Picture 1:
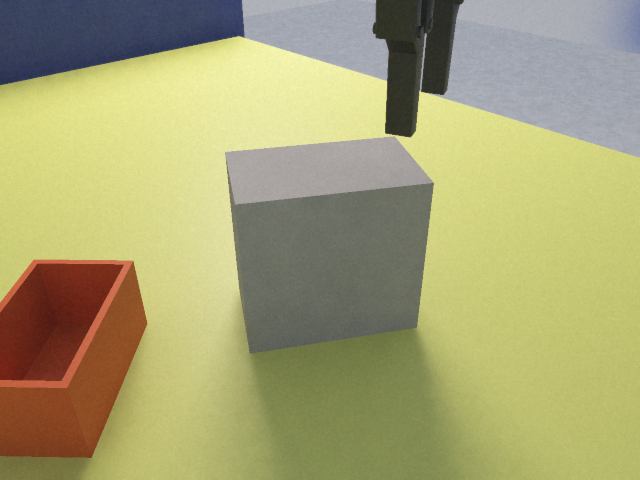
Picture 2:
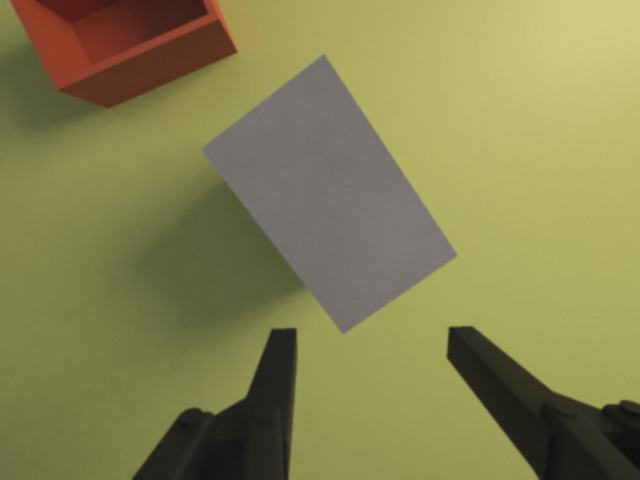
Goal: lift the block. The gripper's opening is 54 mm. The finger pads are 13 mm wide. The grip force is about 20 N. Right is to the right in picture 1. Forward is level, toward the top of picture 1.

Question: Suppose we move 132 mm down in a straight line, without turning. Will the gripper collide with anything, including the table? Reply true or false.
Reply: true
